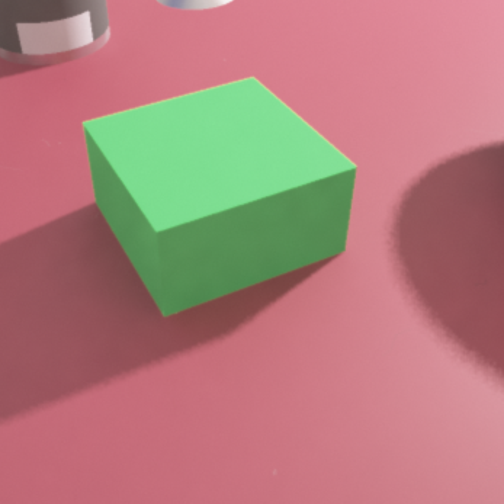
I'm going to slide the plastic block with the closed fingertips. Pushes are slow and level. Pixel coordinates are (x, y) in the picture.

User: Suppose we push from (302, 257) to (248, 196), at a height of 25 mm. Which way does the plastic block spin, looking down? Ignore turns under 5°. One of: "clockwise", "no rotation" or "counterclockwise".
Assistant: no rotation
